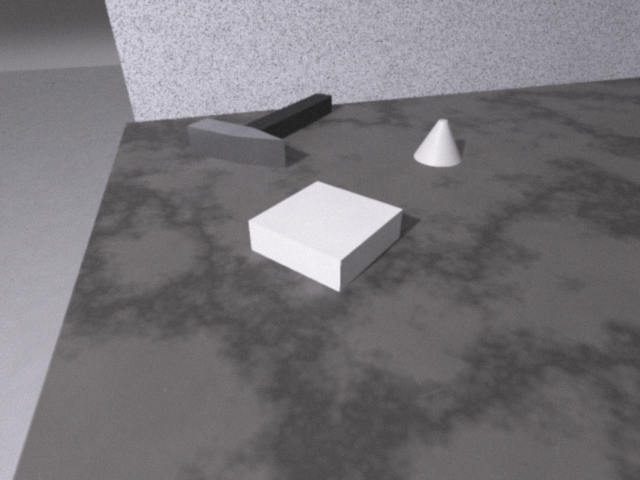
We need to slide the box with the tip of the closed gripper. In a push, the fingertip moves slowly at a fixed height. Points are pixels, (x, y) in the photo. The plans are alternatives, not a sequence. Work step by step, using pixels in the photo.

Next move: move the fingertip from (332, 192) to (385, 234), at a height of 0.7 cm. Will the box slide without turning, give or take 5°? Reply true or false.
Center of mass: (327, 229)
Looking along the push, its line passes 3.8 cm left of the center of mass.
Pushing on the left turns it clockwise.
Answer: false

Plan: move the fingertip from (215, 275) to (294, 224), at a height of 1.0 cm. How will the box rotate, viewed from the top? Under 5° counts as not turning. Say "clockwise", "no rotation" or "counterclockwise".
Center of mass: (327, 229)
Looking along the push, its line passes 2.6 cm left of the center of mass.
Pushing on the left turns it clockwise.
Answer: clockwise
